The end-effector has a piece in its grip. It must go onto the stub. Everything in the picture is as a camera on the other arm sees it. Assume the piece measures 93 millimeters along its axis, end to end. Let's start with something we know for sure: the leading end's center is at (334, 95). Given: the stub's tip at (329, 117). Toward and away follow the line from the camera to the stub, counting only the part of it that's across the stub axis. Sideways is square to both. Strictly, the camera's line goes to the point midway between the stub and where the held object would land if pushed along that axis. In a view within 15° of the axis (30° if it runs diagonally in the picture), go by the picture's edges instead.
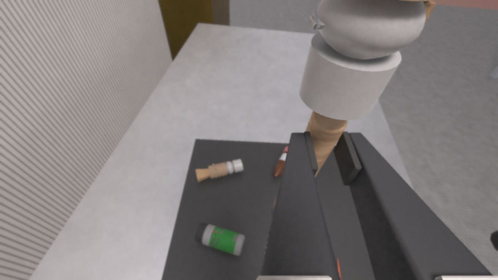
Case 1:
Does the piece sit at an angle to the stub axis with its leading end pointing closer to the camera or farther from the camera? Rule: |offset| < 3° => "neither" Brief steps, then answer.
If it were straight, the piece would be seen about 48° from end-on
It's seen about 56° from end-on
Its tail end leans 56 - 48 = 8° farther from the camera, so its leading end points closer to the camera
Final answer: closer
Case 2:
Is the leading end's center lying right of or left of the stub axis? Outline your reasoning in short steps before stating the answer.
Leading end at (334, 95), stub at (329, 117)
Gap along the axis ≈ 10.8 mm
Pushed straight on, it lands at (325, 115)
Its miss has a component of 4.6 px left
Scale that way ≈ 2.67 px/mm
Offset = 4.6 / 2.67 = 1.7 mm
Final answer: left
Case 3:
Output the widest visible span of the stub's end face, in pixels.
32 px
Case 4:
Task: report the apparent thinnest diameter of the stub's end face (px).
23 px
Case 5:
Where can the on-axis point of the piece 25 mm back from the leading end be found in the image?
(366, 19)
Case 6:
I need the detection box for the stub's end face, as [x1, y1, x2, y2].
[314, 105, 345, 129]
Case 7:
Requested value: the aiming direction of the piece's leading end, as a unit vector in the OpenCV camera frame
[-0.04, 0.65, 0.76]
